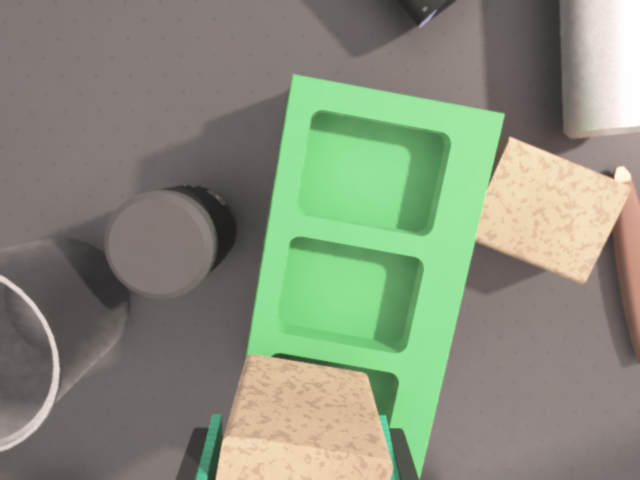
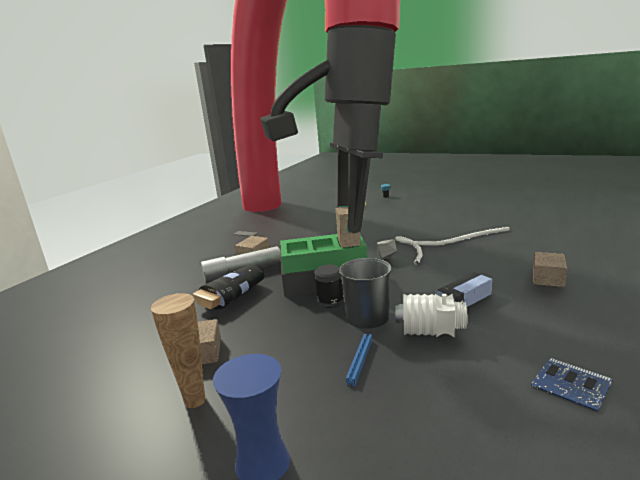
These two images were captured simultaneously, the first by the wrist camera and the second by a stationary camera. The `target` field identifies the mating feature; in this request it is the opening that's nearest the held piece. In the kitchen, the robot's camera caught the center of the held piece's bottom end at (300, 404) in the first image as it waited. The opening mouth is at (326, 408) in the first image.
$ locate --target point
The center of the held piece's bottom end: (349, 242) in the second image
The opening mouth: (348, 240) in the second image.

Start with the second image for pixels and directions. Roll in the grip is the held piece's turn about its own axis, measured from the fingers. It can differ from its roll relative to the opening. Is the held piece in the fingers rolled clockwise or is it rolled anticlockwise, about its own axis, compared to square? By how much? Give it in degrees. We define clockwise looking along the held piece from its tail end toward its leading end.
Clockwise, 9°
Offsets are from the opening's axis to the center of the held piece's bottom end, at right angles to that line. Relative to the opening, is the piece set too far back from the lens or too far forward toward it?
Too far forward toward the lens, 7.3 mm.
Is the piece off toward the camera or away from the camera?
toward the camera
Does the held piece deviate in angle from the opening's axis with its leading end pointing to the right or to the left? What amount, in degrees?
0°
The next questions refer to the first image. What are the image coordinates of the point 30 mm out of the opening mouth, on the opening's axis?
(325, 473)
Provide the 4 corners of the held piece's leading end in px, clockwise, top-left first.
(246, 353), (369, 373), (351, 454), (232, 435)
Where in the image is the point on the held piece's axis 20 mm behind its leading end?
(299, 445)
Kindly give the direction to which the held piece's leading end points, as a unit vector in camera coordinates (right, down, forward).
[-0.04, -0.18, 0.98]
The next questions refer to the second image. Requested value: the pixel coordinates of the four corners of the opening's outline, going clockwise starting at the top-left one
(335, 237), (356, 234), (361, 244), (340, 247)
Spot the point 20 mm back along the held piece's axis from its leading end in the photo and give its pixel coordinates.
(347, 226)
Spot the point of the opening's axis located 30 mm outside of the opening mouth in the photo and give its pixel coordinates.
(346, 218)
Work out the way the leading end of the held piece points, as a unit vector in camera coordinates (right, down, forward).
[0.09, 0.95, 0.31]
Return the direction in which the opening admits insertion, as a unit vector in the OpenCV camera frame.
[0.09, 0.93, 0.36]
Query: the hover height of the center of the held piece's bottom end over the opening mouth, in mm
1.4 mm
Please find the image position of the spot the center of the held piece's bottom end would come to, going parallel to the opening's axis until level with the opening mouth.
(349, 243)
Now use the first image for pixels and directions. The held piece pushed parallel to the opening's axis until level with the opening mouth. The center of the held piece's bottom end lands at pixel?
(300, 402)
